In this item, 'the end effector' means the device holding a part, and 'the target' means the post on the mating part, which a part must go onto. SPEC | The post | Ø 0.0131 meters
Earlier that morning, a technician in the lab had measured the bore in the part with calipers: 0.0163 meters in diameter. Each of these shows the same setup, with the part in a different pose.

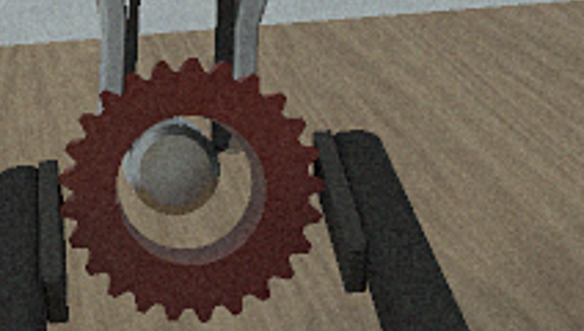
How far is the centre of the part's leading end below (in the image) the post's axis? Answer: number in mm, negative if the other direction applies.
0.0
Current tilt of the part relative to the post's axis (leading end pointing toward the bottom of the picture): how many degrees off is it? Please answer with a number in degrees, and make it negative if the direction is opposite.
0.0
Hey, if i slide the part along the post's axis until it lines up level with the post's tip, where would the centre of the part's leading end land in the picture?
(175,170)
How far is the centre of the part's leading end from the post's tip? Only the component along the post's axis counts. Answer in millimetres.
Unclear when looking along the axis: roughly 11 to 32 mm. A side view would help.

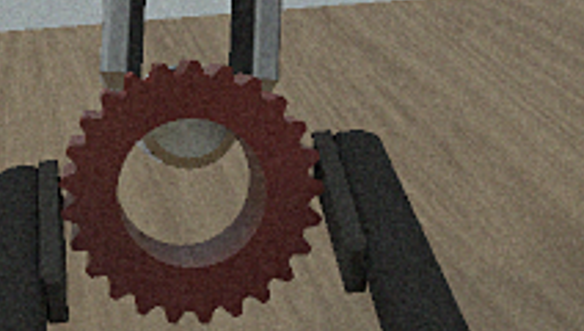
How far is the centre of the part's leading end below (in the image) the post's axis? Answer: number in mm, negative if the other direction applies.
7.3
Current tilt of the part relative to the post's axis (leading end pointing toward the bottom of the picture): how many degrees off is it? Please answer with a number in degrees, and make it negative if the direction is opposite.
-2.6
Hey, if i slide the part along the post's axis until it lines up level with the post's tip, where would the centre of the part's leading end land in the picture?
(180,175)
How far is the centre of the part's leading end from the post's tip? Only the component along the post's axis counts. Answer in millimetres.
Unclear when looking along the axis: roughly 0 to 8 mm. A side view would help.

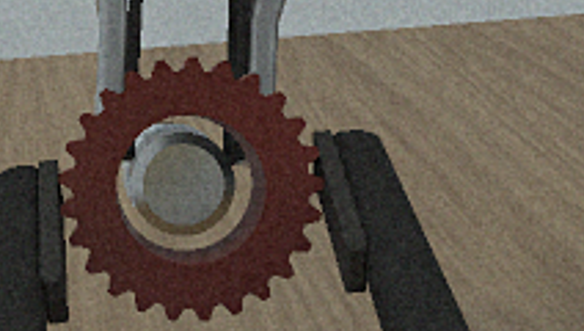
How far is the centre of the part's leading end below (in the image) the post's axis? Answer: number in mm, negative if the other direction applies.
-0.4
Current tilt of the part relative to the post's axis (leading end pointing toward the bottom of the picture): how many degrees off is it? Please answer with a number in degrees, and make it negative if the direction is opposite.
0.0
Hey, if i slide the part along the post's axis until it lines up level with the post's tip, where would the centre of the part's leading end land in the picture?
(182,181)
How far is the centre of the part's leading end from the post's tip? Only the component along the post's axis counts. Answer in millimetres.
Unclear when looking along the axis: roughly 0 to 7 mm. A side view would help.

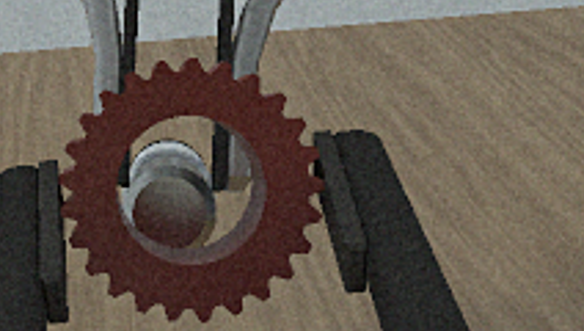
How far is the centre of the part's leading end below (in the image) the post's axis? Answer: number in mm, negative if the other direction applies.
-5.6
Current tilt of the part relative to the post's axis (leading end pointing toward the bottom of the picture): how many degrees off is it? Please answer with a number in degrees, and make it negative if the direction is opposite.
0.2
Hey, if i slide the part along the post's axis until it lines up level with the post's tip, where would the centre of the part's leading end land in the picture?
(182,172)
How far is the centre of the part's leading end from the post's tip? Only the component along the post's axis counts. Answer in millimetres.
Unclear when looking along the axis: roughly 4 to 24 mm. A side view would help.

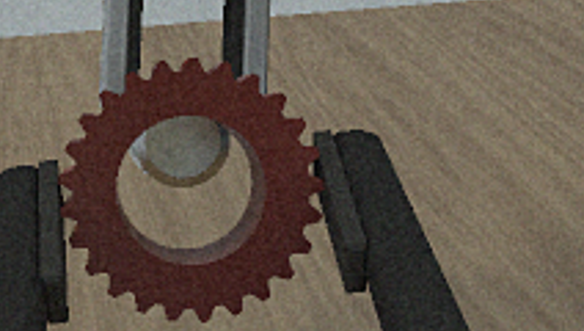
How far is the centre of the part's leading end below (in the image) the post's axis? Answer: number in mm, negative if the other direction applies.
4.6
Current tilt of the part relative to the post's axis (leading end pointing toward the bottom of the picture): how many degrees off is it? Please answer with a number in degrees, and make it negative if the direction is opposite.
0.0
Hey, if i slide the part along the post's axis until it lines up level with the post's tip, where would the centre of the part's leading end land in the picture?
(178,174)
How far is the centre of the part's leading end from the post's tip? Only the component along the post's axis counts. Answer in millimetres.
Unclear when looking along the axis: roughly 1 to 20 mm. A side view would help.

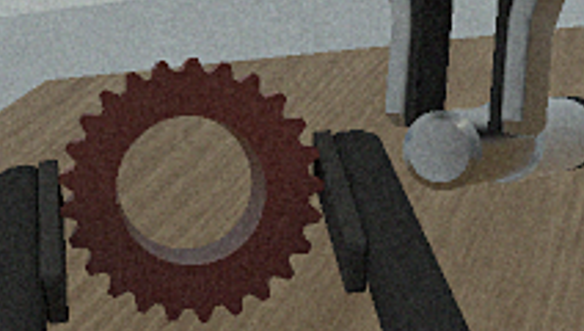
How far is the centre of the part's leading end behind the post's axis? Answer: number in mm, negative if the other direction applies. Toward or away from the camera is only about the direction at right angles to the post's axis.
8.1
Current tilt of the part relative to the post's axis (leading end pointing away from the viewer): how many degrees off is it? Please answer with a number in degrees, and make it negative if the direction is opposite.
31.3
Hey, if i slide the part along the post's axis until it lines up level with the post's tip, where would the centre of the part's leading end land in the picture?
(390,153)
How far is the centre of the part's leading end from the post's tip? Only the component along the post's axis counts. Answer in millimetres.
70.2 mm

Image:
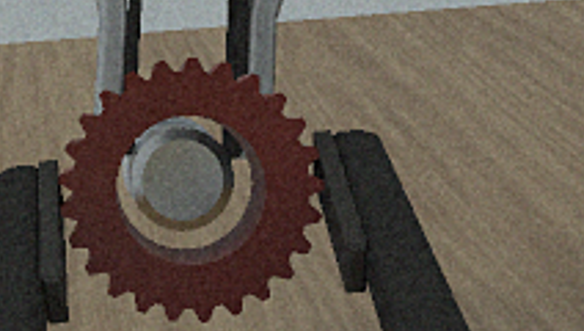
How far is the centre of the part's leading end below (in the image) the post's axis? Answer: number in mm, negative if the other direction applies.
0.0
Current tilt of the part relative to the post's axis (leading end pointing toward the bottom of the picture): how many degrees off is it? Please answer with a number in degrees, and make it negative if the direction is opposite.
0.0
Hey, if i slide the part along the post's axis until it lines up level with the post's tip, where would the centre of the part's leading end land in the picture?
(182,179)
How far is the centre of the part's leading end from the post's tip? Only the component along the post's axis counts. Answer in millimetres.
Unclear when looking along the axis: roughly 0 to 7 mm. A side view would help.

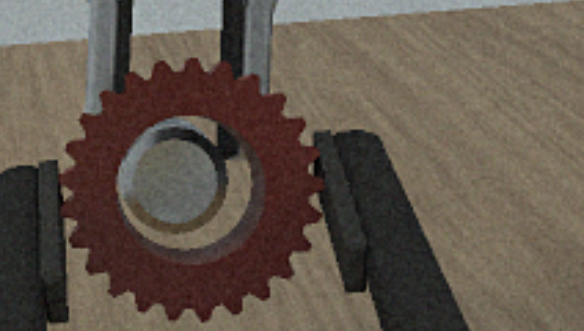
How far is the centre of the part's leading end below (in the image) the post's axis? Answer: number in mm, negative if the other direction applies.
0.1
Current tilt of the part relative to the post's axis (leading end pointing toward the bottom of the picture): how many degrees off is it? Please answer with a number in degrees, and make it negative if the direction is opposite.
0.1
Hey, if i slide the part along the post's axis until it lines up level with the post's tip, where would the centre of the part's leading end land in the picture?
(184,182)
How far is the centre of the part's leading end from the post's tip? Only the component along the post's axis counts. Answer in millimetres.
Unclear when looking along the axis: roughly 0 to 3 mm. A side view would help.
